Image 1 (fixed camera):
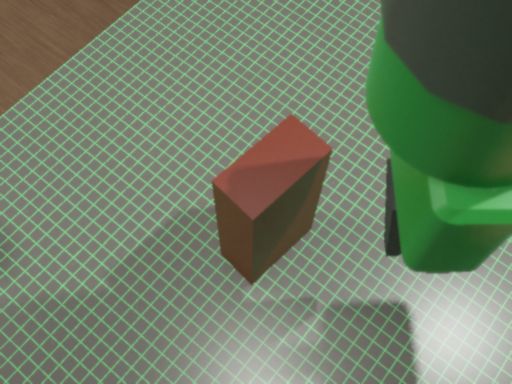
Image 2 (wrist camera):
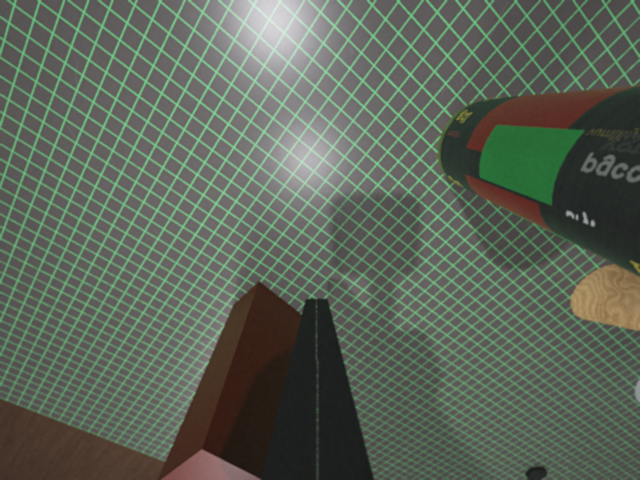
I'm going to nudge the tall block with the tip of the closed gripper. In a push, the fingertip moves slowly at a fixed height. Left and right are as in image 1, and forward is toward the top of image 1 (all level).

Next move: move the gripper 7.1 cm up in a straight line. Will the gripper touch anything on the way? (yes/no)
no

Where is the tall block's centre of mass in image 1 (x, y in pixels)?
[269, 208]
